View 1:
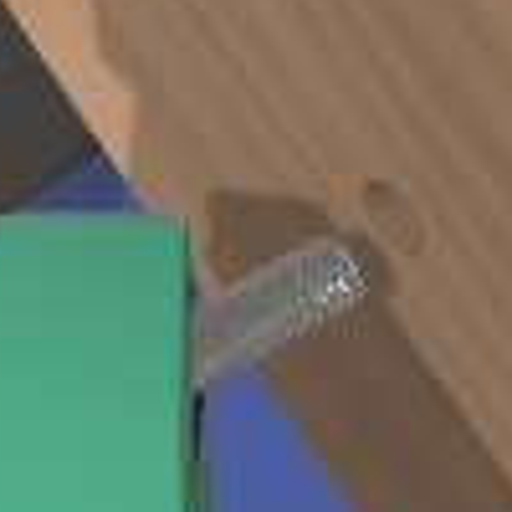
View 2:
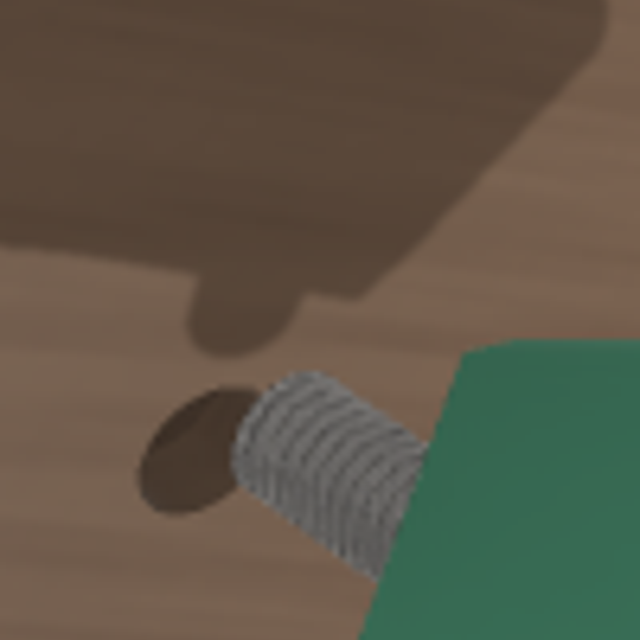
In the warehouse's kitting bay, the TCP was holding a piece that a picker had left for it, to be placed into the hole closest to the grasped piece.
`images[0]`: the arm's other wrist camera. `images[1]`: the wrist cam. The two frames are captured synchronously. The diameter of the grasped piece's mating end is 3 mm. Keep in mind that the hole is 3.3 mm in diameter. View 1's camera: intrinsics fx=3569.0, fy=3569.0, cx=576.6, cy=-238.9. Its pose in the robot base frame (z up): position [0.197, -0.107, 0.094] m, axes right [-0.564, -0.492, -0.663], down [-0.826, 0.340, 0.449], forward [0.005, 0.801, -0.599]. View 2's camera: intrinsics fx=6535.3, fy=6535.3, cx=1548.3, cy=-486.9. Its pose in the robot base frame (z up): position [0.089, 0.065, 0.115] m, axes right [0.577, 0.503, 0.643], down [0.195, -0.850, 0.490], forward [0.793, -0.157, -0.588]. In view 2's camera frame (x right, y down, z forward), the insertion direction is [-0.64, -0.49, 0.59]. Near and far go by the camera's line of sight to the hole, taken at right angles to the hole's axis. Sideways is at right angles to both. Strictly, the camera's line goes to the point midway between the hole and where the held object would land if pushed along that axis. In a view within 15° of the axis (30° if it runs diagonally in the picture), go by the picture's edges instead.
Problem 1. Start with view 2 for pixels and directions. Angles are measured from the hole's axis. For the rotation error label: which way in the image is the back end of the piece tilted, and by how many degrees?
Right, 9°

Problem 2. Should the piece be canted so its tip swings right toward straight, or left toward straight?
Right

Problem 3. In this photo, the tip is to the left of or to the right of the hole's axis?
right

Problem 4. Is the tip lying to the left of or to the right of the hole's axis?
right

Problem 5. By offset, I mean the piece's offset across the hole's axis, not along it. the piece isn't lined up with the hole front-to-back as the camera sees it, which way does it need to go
back, away from the camera

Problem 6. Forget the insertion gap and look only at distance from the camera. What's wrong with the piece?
Too close to the camera.

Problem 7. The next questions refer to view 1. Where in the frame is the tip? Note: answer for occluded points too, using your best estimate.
(342,267)

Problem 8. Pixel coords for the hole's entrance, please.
(394,217)

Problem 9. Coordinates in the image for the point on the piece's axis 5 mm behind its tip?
(234,327)

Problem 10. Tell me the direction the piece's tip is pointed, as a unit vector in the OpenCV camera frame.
[0.78, -0.38, 0.49]

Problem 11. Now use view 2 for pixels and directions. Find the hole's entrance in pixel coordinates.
(206,450)

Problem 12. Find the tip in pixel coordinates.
(283,429)

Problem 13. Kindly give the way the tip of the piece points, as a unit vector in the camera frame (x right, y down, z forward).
[-0.76, -0.41, 0.50]

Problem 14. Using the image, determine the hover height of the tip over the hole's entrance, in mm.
2 mm

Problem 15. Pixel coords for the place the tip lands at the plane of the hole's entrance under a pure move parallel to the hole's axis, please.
(232,373)

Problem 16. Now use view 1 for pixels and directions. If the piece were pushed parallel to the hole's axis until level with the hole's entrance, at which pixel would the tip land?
(379,239)
